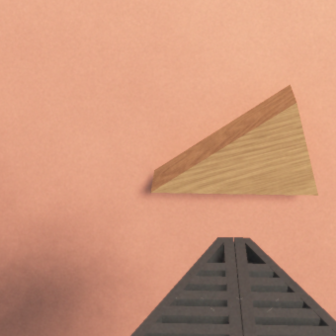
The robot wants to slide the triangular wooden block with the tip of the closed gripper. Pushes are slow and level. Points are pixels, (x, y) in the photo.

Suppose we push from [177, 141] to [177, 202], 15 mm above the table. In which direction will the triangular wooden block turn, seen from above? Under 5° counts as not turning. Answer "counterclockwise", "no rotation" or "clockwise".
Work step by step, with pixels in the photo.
In the photo, it goes mostly down.
The center of mass is at [252, 154].
The push's line passes left of the center of mass.
Pushing down, left of the center of mass, turns it counterclockwise.
Answer: counterclockwise
